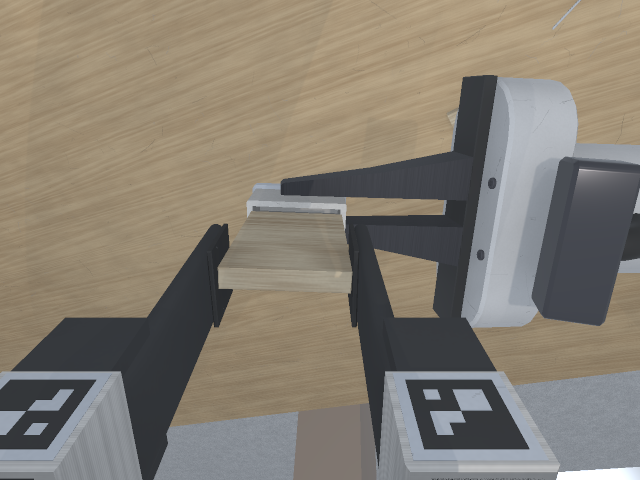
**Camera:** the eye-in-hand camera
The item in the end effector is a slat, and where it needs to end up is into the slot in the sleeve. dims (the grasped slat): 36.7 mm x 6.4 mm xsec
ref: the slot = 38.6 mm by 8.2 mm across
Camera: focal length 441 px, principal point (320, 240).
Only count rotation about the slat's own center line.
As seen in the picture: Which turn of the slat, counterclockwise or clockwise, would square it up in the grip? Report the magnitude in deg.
2° counterclockwise
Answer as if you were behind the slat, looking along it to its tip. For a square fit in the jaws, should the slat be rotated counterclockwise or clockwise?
counterclockwise
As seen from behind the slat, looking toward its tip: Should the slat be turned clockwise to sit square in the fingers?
no
